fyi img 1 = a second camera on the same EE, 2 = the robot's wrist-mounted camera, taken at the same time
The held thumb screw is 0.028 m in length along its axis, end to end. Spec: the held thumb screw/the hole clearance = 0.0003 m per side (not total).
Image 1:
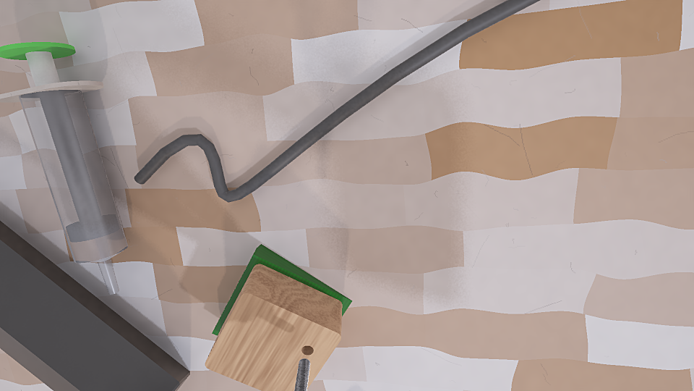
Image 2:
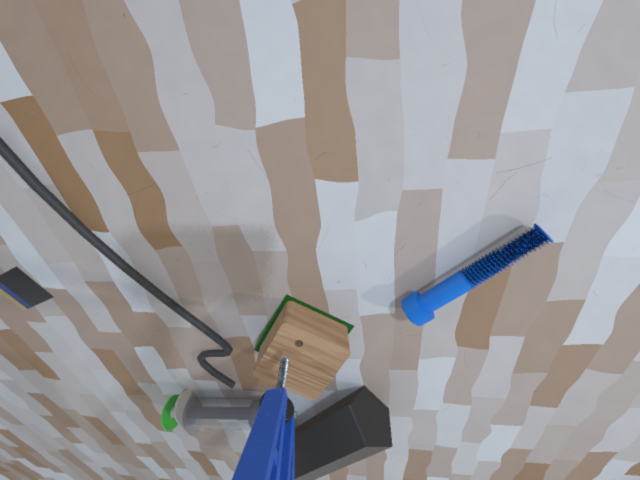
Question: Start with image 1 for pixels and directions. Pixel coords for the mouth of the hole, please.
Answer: [307, 350]

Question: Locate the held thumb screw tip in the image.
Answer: [304, 362]

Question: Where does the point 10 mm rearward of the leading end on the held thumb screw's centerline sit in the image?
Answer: [301, 386]

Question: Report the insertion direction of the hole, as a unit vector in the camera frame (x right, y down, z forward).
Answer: [0.01, -0.35, 0.94]

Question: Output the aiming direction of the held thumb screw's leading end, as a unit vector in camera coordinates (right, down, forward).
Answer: [0.01, -0.35, 0.94]

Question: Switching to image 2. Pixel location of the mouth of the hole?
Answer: [298, 343]

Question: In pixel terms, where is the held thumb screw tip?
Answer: [284, 360]

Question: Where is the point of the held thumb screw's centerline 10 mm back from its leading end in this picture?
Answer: [281, 377]

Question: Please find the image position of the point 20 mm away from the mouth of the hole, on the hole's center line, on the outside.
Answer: [295, 375]

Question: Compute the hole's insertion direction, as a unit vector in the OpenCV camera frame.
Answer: [0.01, -0.35, 0.94]

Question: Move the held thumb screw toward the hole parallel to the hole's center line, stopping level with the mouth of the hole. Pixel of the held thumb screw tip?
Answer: [287, 342]

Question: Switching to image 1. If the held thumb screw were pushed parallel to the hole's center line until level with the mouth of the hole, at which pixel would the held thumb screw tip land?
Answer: [308, 338]

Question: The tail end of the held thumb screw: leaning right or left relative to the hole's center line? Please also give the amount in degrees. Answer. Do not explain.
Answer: 0 degrees

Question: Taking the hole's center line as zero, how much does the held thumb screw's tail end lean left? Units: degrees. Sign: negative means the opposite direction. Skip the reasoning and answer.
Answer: 0

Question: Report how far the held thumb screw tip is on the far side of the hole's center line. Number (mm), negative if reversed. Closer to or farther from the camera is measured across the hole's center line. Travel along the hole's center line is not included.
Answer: -5.6

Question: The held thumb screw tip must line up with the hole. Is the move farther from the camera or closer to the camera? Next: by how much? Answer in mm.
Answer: farther, 5.6 mm

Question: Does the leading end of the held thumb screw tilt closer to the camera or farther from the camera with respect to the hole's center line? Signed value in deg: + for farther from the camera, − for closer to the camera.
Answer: 0
